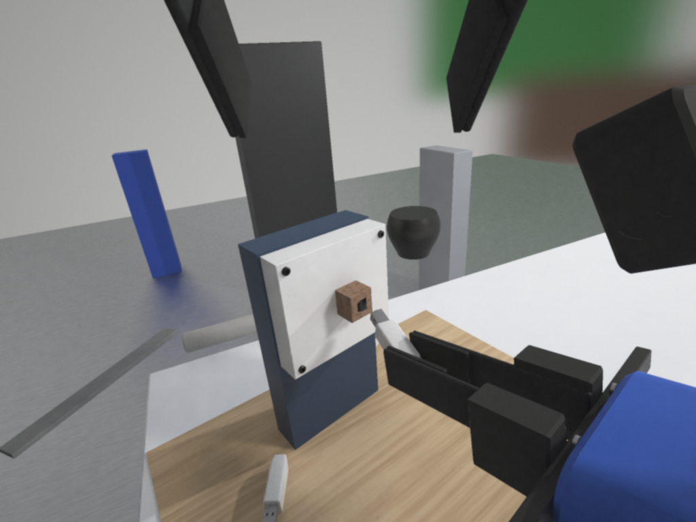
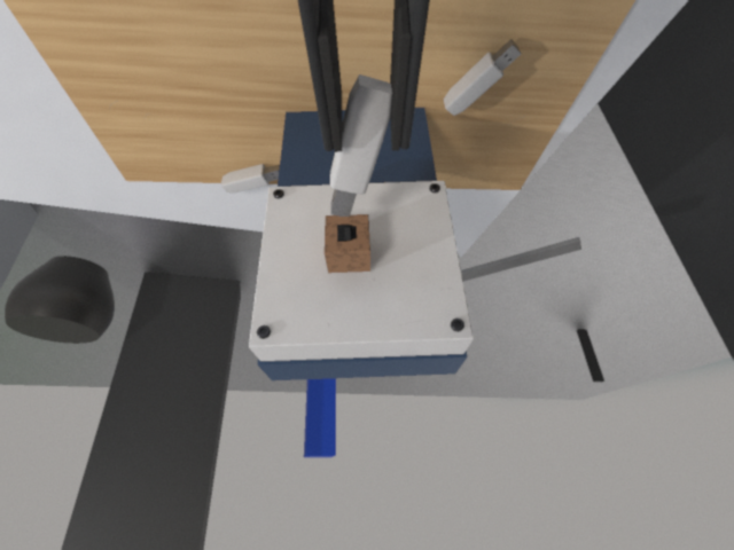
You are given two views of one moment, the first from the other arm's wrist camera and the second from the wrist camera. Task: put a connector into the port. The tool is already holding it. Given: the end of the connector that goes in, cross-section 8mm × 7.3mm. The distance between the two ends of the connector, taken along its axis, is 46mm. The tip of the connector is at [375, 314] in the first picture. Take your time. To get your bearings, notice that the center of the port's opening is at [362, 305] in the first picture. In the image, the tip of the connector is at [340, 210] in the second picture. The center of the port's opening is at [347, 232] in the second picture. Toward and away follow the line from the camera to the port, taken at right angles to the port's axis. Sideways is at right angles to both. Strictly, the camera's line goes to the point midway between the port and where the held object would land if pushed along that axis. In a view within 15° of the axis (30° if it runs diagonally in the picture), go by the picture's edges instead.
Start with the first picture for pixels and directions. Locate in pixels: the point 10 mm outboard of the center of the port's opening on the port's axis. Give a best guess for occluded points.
[372, 311]

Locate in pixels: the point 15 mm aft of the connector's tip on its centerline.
[386, 331]

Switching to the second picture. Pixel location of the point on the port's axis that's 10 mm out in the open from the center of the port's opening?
[345, 216]

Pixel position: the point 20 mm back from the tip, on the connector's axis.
[353, 163]

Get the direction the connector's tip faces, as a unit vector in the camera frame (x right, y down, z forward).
[-0.27, 0.66, 0.70]

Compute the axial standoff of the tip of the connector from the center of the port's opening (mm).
10.0

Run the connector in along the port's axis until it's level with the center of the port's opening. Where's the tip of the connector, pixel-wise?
[342, 226]

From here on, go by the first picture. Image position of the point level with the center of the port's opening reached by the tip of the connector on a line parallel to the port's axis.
[364, 308]

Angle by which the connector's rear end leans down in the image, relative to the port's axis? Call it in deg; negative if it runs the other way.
+21

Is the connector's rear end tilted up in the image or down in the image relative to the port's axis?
down

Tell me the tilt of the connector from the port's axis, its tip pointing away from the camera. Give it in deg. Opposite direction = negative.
+3

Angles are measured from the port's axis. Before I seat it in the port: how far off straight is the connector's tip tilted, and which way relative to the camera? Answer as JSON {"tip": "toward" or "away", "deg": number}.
{"tip": "away", "deg": 3}

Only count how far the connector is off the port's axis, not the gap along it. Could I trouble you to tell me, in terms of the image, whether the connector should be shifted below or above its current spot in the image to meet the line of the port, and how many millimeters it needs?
Above, 0.9 mm

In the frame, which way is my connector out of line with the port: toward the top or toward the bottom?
bottom

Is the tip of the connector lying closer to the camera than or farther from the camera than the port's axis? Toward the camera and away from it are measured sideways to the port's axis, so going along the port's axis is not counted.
farther

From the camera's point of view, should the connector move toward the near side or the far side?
Toward the near side.
